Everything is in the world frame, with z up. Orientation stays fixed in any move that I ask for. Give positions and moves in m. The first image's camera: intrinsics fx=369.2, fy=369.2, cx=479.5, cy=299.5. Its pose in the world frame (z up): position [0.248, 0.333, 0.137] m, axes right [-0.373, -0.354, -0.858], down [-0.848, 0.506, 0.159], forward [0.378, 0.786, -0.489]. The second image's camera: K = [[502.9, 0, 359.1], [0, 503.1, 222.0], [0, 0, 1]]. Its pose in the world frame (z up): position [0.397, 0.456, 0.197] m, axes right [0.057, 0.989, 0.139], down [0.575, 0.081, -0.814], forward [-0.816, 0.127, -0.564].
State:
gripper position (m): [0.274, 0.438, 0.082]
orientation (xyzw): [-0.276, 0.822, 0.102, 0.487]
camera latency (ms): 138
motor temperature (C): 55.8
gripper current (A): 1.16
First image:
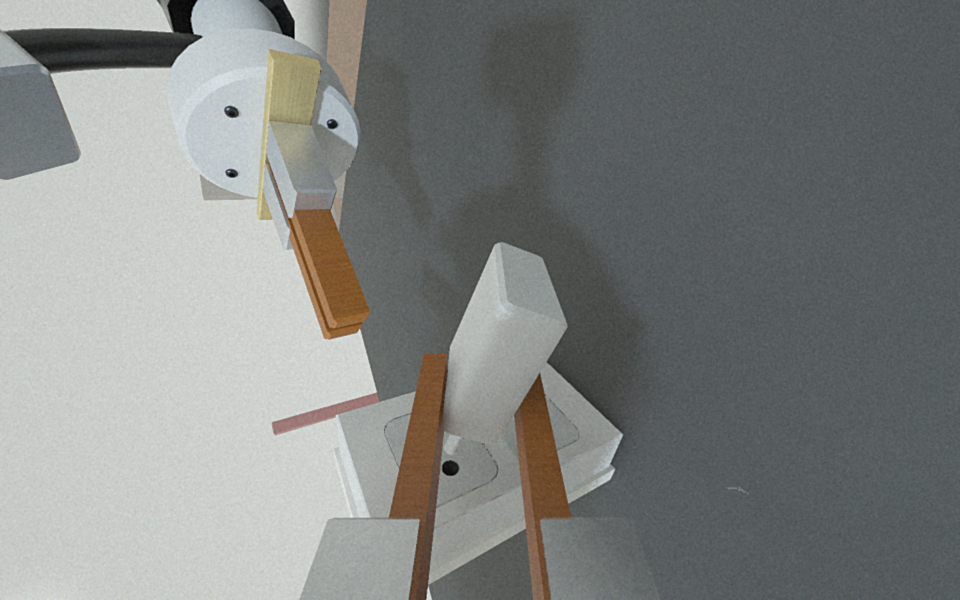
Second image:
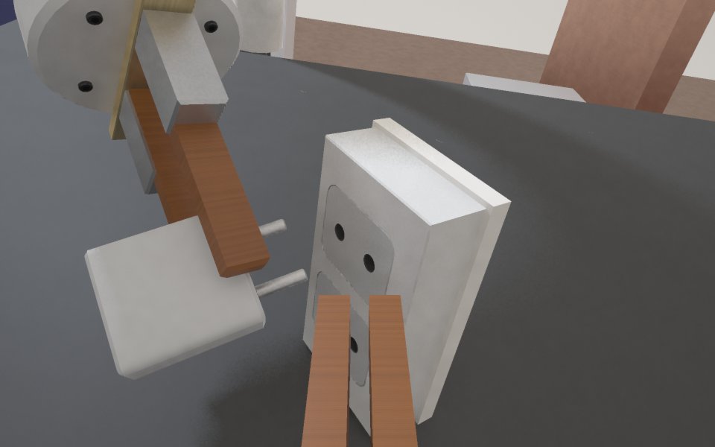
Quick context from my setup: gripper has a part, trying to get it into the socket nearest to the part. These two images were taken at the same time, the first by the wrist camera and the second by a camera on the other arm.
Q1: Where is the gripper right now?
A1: [0.274, 0.438, 0.082]
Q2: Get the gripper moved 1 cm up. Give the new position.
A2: [0.274, 0.438, 0.092]
